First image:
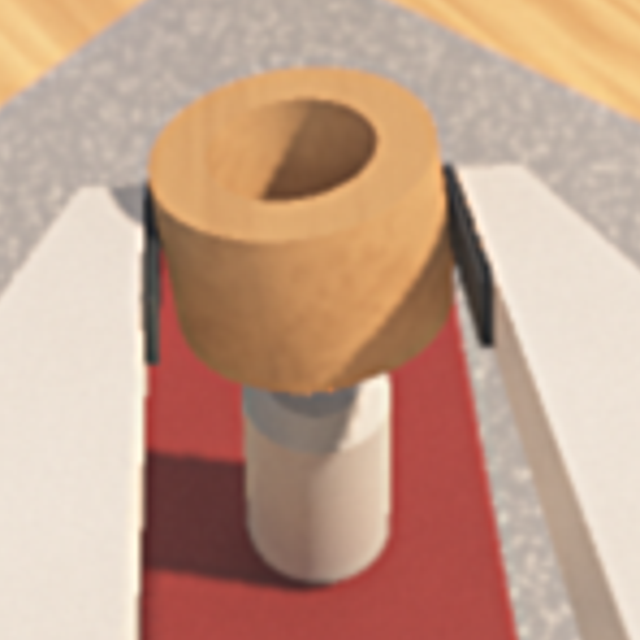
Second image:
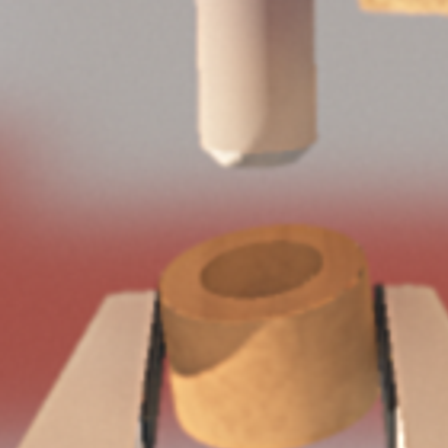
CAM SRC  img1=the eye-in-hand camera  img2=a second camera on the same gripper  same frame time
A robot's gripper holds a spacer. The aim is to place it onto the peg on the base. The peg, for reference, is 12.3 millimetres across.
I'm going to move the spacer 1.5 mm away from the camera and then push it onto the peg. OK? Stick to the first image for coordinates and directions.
No. Tilt the spacer's back end 7° right and 9° towards the camera, pivoting on its leading end. Then make that move, and guide it straight on.
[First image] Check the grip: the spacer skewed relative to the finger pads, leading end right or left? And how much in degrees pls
6° right
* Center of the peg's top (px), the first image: (315, 375)
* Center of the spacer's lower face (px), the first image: (315, 296)
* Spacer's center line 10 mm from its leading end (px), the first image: (298, 192)
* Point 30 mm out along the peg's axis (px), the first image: (310, 103)
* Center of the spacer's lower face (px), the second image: (261, 268)
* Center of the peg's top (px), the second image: (259, 159)
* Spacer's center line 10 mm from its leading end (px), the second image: (274, 355)
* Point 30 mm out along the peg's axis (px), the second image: (266, 441)
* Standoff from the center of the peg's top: 11.1 mm
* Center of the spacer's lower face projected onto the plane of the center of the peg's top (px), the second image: (259, 162)
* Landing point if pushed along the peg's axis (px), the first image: (317, 390)
